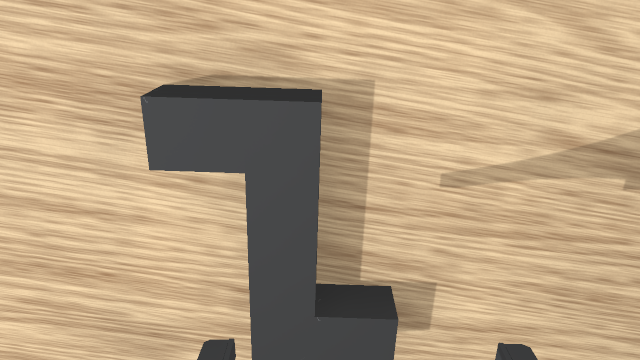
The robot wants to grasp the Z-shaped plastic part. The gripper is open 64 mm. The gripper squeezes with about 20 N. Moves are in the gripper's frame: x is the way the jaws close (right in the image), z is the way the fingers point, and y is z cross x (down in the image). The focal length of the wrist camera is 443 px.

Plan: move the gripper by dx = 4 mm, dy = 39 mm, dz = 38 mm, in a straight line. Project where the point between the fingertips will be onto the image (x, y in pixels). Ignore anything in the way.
[363, 358]

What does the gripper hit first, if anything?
Nothing

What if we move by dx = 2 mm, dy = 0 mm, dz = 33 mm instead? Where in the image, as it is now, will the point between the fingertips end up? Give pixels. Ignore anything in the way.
[364, 273]

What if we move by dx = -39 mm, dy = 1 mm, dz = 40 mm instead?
[237, 263]
